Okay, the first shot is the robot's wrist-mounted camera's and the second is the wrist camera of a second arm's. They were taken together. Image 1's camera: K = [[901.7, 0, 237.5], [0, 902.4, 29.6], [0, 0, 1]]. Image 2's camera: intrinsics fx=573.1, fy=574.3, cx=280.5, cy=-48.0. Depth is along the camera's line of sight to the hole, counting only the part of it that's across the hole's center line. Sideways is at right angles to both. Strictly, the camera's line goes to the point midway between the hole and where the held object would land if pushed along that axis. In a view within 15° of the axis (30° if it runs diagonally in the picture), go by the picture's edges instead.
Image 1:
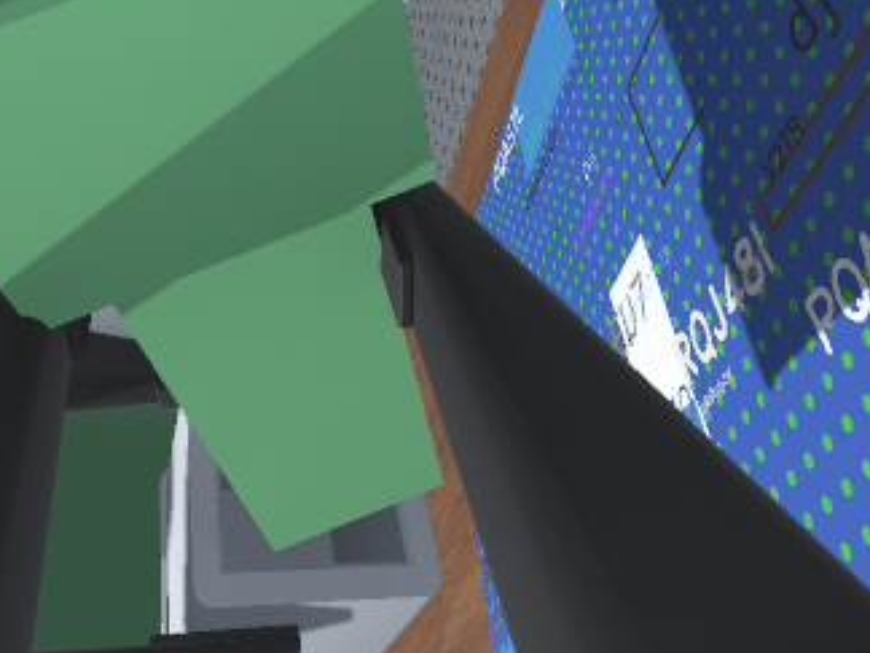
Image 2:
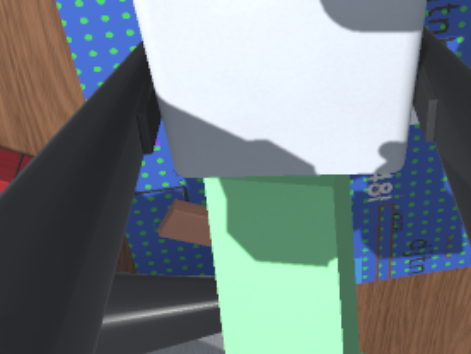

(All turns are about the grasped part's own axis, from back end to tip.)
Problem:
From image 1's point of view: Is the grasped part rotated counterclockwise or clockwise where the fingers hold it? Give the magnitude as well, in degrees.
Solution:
counterclockwise, 11 degrees
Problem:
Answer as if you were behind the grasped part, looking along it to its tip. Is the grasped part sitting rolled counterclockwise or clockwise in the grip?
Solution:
counterclockwise
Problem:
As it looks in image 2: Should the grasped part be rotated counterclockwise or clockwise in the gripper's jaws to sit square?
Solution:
counterclockwise
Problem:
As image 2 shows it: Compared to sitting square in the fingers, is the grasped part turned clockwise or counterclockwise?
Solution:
clockwise
